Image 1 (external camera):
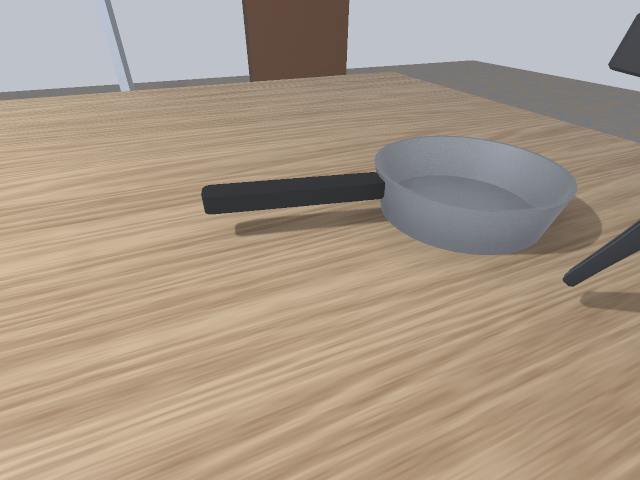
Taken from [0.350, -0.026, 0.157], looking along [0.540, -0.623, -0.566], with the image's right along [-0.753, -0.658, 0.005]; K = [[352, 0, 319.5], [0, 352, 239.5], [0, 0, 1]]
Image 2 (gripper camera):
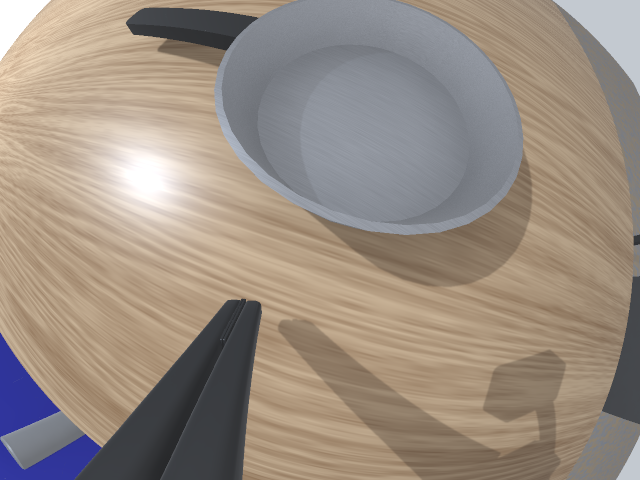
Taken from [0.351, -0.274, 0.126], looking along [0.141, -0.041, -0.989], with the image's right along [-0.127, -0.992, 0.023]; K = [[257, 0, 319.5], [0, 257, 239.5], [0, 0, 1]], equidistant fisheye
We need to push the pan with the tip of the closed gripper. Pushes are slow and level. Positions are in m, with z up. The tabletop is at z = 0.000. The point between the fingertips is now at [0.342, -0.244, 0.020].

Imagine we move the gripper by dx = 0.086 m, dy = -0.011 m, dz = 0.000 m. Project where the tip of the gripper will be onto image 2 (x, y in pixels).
[255, 122]

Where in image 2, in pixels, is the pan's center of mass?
[357, 94]

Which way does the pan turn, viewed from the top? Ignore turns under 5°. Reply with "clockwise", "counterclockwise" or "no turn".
clockwise
